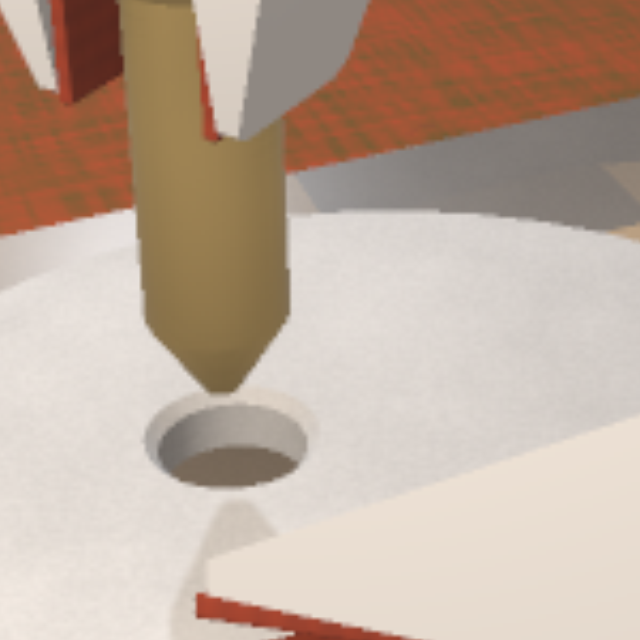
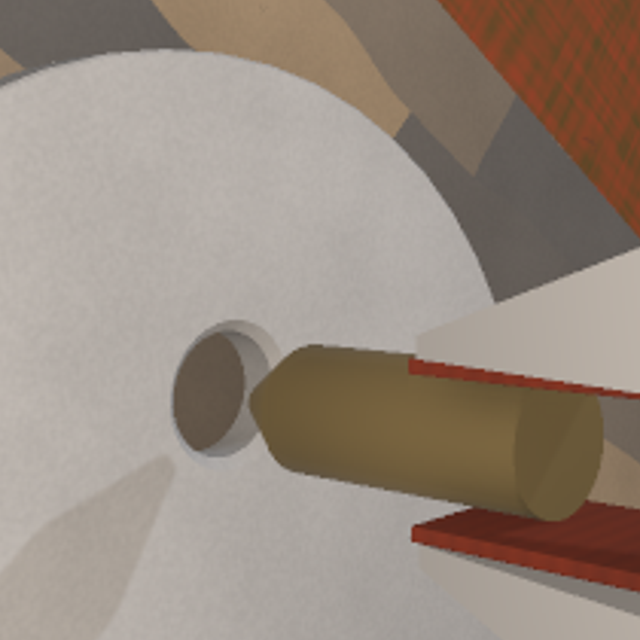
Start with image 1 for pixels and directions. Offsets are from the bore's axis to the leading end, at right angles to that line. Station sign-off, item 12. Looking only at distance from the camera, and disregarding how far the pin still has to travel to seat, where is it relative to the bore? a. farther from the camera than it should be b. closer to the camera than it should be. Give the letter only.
b
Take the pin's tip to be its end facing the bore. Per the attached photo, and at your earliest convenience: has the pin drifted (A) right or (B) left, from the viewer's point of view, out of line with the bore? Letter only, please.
B
